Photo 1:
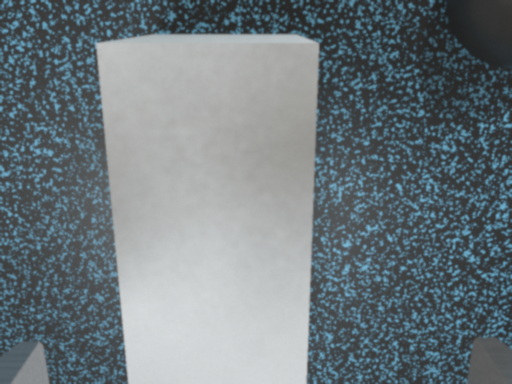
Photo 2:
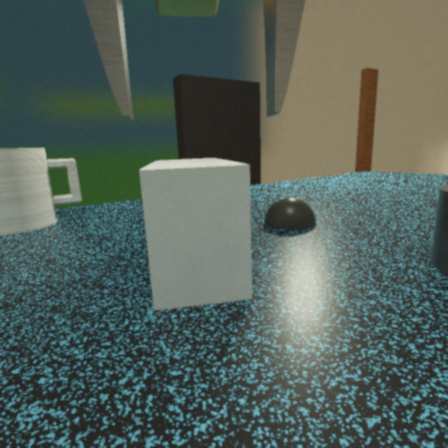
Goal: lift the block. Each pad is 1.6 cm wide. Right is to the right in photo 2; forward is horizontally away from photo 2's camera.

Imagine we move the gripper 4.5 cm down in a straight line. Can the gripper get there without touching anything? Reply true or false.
true
